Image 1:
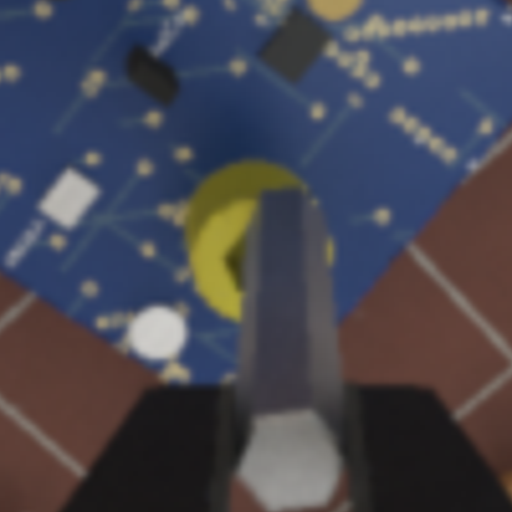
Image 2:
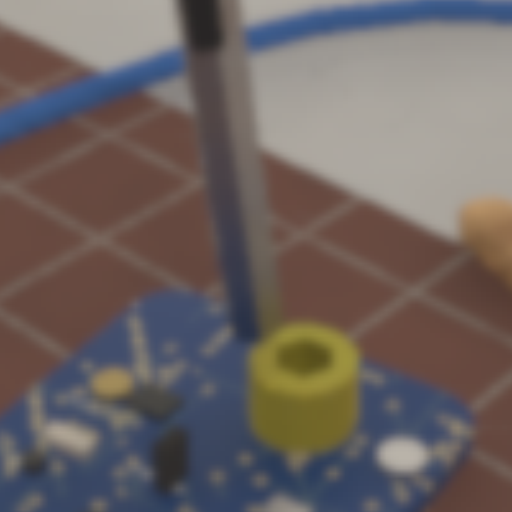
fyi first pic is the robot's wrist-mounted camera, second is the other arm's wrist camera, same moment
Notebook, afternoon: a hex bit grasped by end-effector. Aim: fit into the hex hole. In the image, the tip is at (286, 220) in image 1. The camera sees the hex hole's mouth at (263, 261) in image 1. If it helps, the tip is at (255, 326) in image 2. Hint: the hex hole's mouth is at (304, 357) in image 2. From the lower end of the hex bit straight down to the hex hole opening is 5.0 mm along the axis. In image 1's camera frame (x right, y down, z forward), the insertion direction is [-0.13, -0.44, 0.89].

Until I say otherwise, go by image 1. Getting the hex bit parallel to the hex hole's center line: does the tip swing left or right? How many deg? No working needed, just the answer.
left, 5°

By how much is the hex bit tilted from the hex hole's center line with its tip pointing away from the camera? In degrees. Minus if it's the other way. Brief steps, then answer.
If it were straight, the hex bit would be seen about 23° from end-on
It's seen about 15° from end-on
Its tail end leans 23 - 15 = 8° towards the camera, so its tip points away from the camera
So: 8

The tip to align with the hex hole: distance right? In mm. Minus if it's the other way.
-4.1

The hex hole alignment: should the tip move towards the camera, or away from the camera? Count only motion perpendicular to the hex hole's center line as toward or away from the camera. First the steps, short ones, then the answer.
Image 1: tip at (286, 220), hex hole at (263, 261)
Image 2: tip at (255, 326), hex hole at (304, 357)
Let g be the gap along the axis, d the offset away from image 1's camera, and s the offset to the right in image 1
s ≈ 4.1 mm
In image 1 it looks -3.7 mm out along the axis: 0.41 g + 0.91 d - 0.02 s = -3.7
In image 2 it looks 4.6 mm out along the axis: 0.78 g + 0.27 d + 0.57 s = 4.6
Solving: g = 5.1 mm, d = -6.3 mm
So: away

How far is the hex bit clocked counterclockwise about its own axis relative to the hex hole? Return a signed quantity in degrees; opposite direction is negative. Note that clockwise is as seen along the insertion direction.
17

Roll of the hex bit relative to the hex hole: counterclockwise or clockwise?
counterclockwise
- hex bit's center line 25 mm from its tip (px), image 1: (287, 285)
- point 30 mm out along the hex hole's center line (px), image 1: (299, 374)
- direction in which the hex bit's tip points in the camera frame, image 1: [0.00, -0.34, 0.94]
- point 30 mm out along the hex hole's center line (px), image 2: (306, 192)
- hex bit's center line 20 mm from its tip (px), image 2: (241, 229)
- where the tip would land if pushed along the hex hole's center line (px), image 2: (255, 352)
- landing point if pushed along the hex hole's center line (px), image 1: (280, 204)

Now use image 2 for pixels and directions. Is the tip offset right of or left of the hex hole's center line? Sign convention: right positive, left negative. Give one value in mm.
-7.3

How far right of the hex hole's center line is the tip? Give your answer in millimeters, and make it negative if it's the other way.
-7.3
